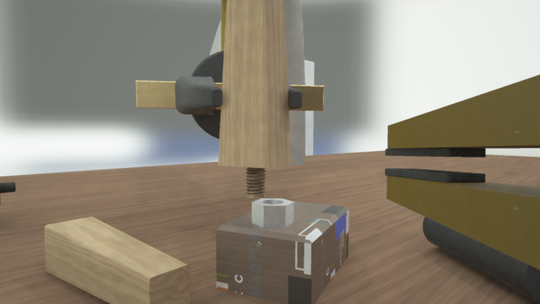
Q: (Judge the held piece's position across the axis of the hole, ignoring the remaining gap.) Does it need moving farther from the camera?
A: Yes.
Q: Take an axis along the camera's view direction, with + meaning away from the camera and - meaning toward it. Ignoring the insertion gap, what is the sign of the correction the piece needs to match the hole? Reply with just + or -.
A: +
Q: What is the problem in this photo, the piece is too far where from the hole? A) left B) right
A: A
